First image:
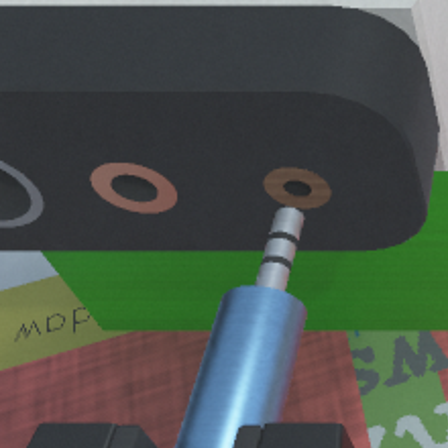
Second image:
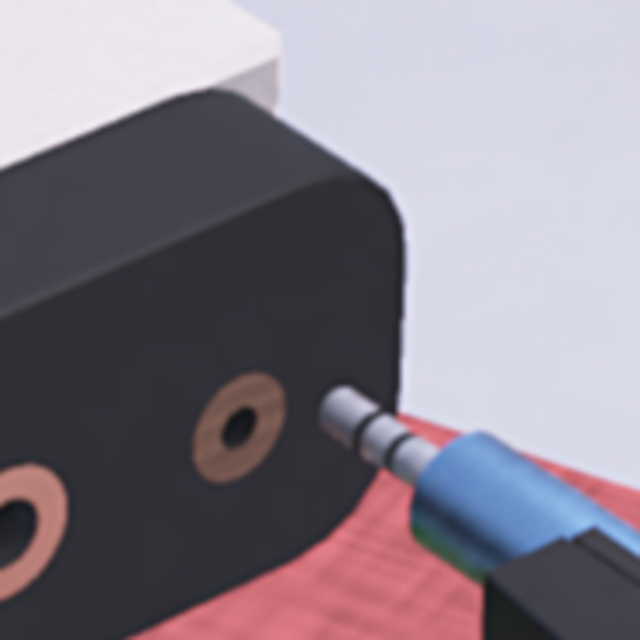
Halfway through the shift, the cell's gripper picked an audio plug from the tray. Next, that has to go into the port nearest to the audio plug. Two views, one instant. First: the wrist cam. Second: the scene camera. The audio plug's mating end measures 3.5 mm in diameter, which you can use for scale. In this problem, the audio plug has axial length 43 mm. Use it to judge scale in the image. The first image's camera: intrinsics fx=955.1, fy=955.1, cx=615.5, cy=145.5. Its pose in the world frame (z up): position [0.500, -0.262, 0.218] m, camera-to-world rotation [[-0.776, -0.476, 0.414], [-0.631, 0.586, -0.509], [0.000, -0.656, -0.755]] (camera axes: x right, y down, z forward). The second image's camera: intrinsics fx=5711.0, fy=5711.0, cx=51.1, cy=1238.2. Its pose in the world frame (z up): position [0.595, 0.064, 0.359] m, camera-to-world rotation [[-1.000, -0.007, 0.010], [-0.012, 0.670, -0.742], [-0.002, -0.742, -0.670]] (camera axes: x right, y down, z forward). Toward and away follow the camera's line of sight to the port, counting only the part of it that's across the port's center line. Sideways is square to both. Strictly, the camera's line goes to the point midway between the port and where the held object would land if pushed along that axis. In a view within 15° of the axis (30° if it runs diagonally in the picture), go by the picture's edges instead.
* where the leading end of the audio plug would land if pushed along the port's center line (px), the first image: [304, 163]
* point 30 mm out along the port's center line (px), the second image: [503, 610]
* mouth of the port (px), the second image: [238, 427]
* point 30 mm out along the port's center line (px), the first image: [241, 390]
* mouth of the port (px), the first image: [297, 188]
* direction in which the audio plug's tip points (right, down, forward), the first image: [0.00, -0.76, 0.65]

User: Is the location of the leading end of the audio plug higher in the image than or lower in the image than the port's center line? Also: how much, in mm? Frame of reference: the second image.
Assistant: higher, 5 mm

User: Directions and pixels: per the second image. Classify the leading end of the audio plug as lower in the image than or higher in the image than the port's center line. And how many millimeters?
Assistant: higher, 5 mm
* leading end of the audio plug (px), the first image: [290, 212]

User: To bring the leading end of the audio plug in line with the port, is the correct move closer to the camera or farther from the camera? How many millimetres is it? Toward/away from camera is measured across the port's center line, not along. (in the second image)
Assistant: farther, 2 mm

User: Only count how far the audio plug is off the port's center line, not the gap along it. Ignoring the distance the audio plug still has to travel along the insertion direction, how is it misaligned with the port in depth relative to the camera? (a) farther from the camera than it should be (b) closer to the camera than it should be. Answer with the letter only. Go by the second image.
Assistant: b
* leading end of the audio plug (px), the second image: [332, 406]
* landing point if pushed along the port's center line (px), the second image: [263, 359]
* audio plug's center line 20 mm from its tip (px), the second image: [512, 528]
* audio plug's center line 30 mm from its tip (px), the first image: [228, 438]

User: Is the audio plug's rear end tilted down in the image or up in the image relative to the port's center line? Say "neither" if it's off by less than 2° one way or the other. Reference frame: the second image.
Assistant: neither
